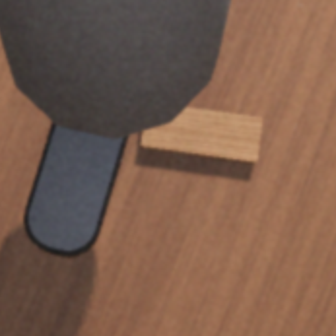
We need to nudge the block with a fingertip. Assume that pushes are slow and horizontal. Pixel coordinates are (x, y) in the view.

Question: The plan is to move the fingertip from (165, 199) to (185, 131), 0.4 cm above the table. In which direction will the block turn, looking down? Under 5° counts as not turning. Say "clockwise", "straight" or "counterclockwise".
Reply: clockwise
